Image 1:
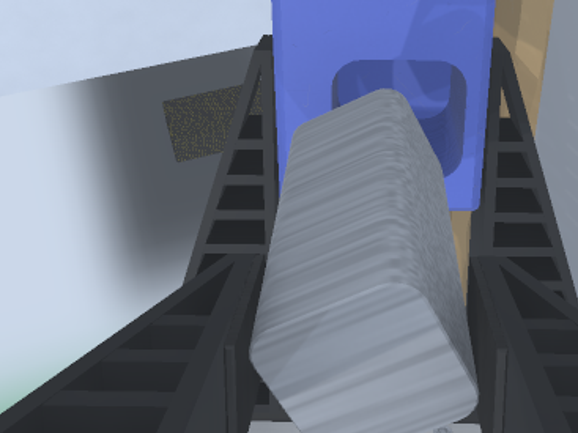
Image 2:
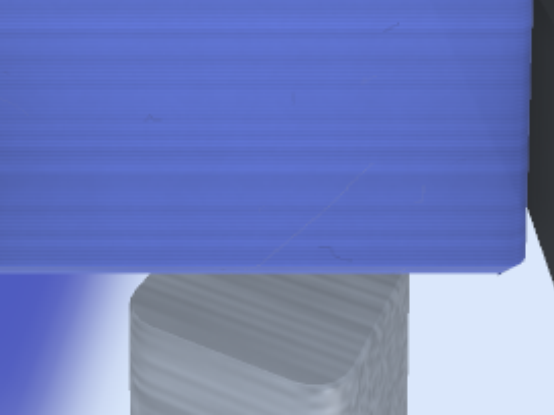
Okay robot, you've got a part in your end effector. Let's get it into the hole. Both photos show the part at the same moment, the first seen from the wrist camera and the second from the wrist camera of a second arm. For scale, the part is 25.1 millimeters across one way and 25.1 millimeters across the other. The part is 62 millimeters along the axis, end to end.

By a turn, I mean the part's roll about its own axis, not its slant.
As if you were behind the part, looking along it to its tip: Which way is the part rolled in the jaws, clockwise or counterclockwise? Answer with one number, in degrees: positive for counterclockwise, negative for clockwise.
26.9
